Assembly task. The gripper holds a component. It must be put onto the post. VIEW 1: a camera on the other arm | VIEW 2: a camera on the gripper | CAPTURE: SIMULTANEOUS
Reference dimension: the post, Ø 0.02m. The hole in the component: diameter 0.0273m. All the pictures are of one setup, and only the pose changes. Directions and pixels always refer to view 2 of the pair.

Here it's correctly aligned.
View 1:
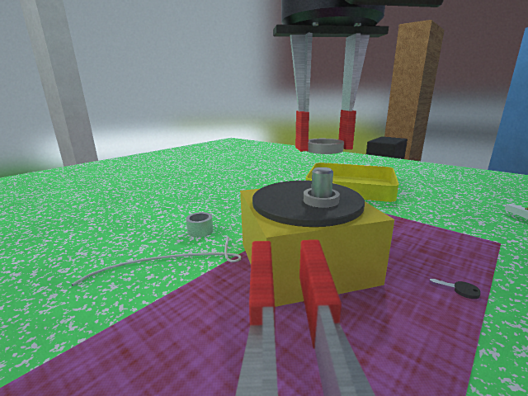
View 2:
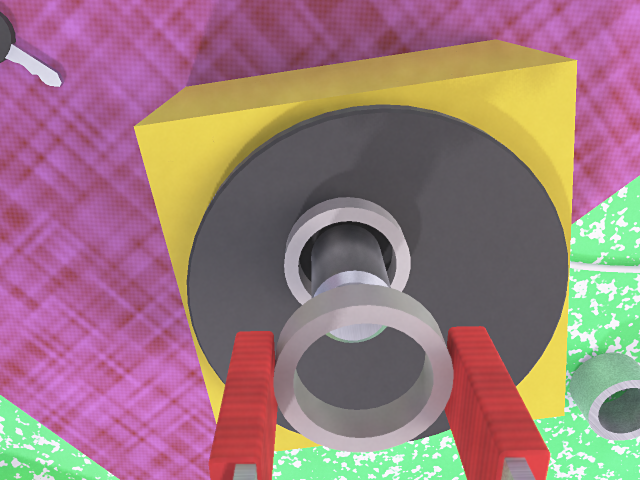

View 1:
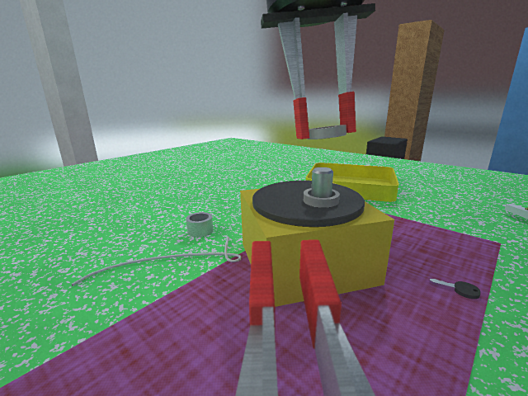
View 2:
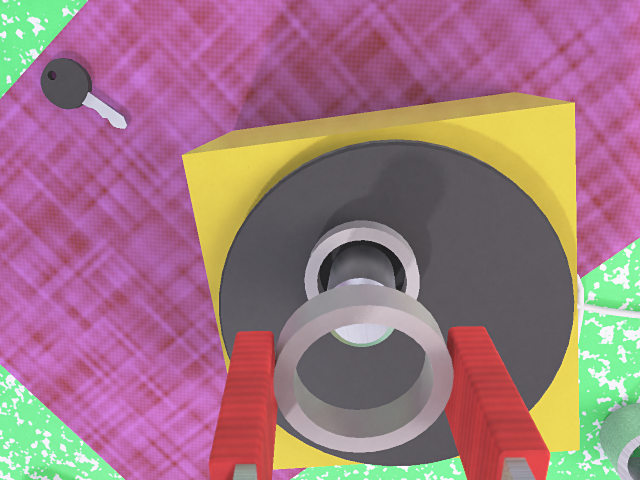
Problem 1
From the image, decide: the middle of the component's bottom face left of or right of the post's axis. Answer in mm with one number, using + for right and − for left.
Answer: 0
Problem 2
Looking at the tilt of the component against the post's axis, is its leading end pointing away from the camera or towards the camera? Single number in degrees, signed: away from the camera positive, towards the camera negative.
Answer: -7
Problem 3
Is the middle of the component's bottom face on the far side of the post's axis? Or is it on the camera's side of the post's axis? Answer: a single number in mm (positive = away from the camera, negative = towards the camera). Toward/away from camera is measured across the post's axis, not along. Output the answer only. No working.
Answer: -5
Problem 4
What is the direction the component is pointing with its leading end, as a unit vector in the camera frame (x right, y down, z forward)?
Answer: [-0.02, -0.40, 0.92]

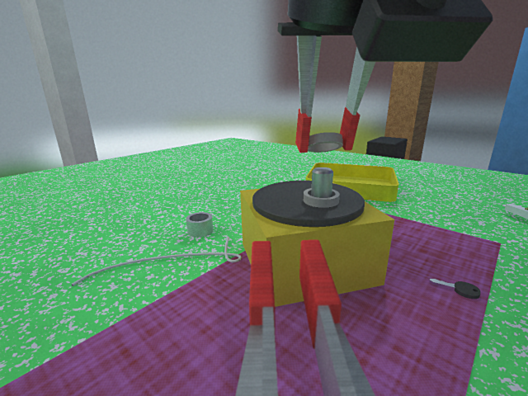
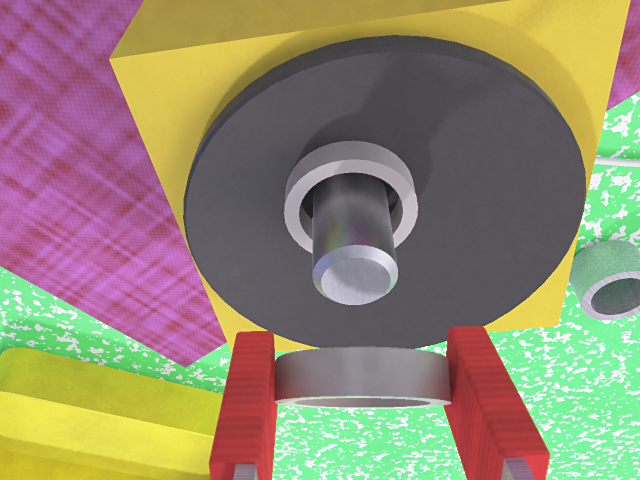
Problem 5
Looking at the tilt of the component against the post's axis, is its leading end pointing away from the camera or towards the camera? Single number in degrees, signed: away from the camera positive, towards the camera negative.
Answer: -27
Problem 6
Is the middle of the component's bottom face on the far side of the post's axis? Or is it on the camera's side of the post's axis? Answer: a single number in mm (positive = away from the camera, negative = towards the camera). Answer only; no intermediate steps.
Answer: 1
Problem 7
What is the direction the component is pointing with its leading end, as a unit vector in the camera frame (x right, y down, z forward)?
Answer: [0.01, -0.94, 0.34]
